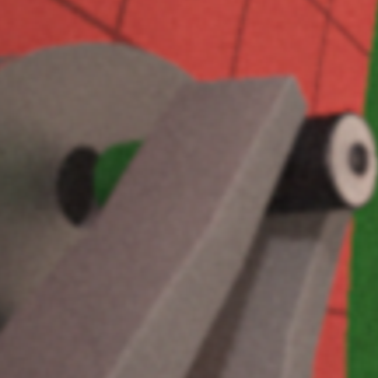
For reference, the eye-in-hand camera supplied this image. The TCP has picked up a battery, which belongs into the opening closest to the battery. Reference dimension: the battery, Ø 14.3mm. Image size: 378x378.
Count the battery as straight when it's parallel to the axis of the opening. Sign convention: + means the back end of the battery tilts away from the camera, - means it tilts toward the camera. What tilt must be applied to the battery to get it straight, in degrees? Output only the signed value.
+4

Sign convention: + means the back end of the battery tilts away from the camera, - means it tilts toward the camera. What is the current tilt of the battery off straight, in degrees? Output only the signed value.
-4

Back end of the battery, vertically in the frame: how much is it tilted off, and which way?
3°, up

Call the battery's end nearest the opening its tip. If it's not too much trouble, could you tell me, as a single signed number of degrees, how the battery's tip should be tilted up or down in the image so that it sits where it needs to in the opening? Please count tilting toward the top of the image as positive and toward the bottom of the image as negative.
+3°
